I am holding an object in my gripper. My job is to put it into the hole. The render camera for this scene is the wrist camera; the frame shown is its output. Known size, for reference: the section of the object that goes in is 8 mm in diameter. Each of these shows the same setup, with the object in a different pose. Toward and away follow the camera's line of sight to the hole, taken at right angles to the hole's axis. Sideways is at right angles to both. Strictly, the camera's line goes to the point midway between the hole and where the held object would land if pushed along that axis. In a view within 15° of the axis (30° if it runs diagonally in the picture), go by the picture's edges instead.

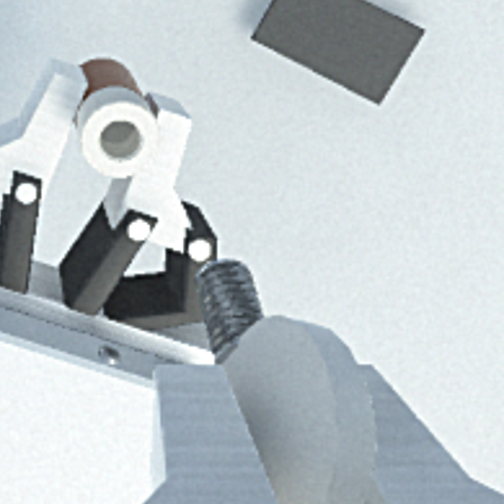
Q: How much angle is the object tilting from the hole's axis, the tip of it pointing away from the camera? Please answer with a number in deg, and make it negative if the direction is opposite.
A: -19
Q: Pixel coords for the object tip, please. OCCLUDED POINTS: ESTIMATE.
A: (222, 275)
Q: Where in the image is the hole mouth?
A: (120, 140)
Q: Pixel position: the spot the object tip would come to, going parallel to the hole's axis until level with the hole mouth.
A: (145, 120)

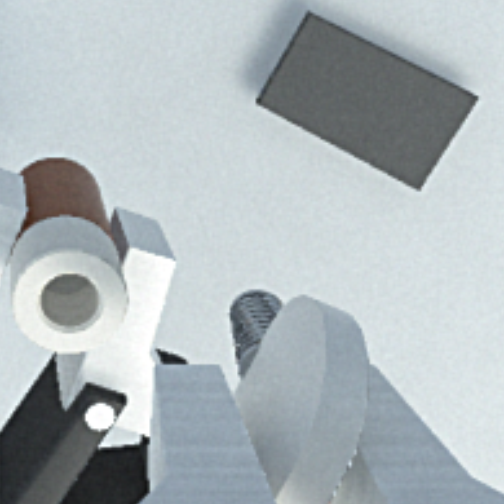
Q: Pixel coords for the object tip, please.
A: (257, 312)
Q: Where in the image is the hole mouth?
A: (70, 302)
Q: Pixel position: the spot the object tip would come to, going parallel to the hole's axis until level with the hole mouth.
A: (252, 302)

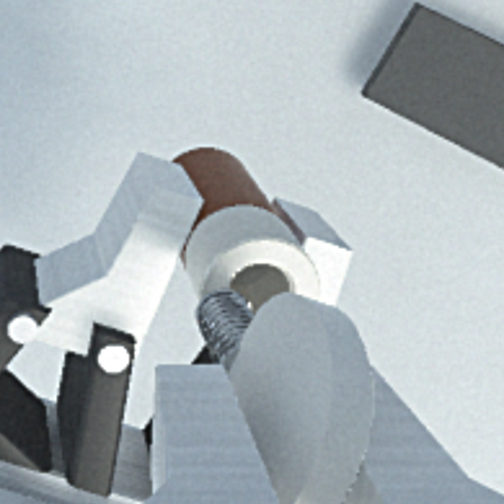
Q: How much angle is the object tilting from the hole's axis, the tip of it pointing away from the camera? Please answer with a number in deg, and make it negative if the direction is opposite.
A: 0
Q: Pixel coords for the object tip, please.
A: (222, 311)
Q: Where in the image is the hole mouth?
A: (260, 293)
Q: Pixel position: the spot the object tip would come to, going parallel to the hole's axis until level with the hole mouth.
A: (220, 308)

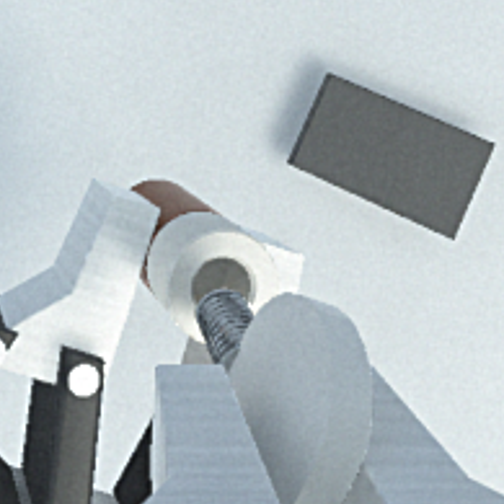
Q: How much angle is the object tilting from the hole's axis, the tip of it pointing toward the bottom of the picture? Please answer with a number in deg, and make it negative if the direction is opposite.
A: -12
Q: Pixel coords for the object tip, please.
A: (222, 311)
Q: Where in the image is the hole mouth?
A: (224, 288)
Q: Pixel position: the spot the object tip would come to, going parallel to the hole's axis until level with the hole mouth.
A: (215, 304)

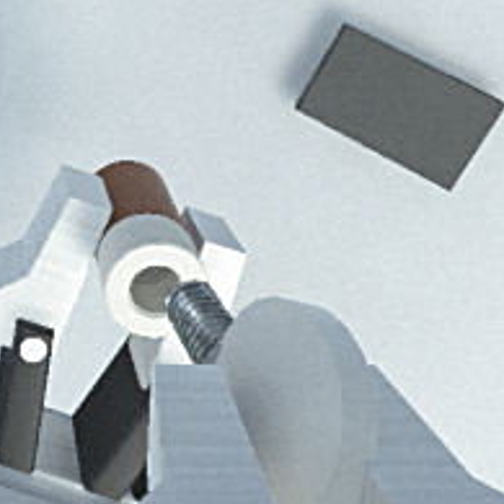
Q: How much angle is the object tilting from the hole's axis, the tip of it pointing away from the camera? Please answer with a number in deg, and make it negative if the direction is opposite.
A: -9
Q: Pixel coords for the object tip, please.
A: (189, 301)
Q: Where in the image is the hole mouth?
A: (157, 291)
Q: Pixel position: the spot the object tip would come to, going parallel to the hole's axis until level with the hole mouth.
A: (167, 246)

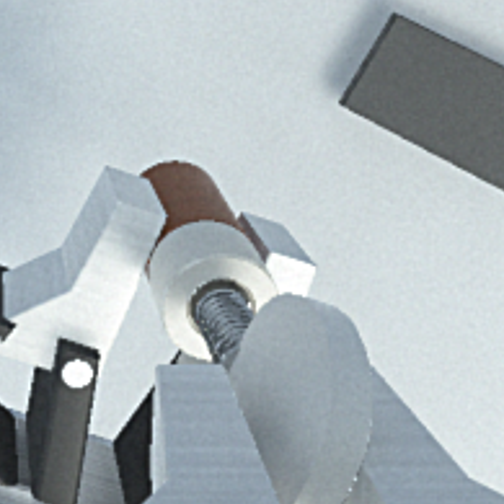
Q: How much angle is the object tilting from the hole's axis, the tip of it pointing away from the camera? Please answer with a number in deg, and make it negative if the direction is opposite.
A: 0
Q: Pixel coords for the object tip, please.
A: (222, 311)
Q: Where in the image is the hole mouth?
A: (221, 309)
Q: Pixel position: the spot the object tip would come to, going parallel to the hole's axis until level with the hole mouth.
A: (221, 309)

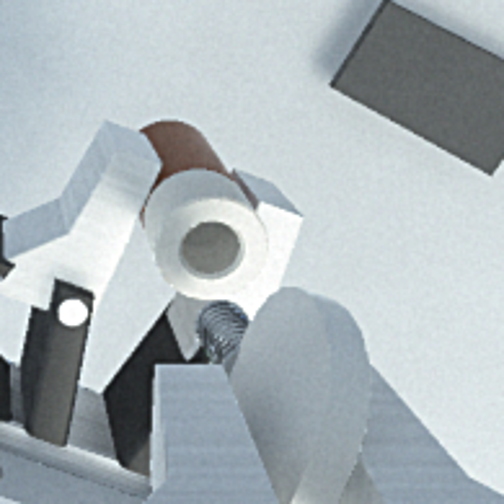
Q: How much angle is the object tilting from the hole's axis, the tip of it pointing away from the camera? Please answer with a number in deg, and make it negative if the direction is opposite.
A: 5
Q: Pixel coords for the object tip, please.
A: (221, 324)
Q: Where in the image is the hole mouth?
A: (212, 249)
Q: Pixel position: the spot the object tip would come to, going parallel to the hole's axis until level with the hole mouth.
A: (207, 294)

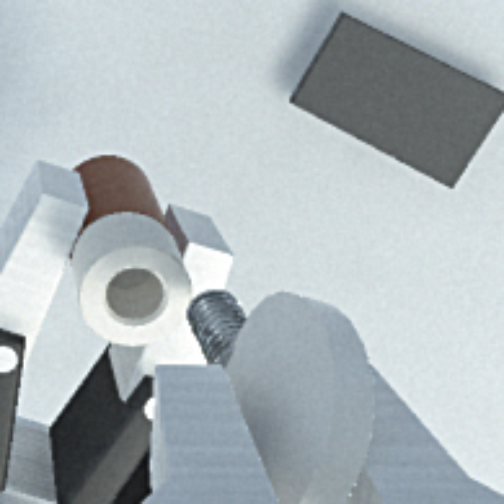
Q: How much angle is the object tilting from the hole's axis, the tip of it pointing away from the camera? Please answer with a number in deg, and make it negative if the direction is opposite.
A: -1
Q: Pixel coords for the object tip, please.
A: (212, 311)
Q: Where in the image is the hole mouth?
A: (135, 296)
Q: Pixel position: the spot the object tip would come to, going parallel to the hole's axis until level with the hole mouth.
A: (203, 291)
